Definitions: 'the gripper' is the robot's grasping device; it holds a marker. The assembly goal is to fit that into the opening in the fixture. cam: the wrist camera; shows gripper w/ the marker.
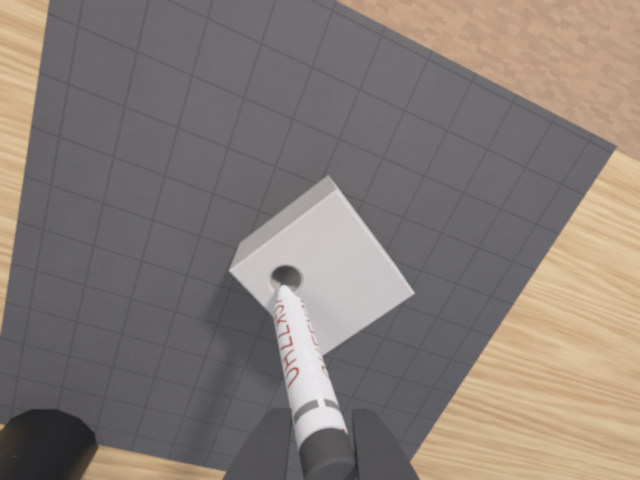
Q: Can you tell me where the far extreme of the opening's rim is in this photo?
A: (284, 295)
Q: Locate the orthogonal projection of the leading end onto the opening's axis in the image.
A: (285, 283)
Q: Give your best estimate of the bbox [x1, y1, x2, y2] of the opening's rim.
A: [269, 266, 301, 295]
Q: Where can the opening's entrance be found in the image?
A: (285, 281)
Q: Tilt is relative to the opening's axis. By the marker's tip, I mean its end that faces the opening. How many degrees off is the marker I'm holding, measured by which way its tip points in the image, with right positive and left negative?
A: -9°
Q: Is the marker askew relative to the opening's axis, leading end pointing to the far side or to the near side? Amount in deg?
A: near side, 4°
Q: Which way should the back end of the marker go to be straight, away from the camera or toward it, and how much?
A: Toward the camera, 4 degrees.
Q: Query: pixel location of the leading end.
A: (282, 283)
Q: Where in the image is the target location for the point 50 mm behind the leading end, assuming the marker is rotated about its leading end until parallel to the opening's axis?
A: (279, 330)
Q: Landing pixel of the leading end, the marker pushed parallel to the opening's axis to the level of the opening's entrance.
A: (282, 281)
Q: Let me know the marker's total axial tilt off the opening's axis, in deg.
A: 10°
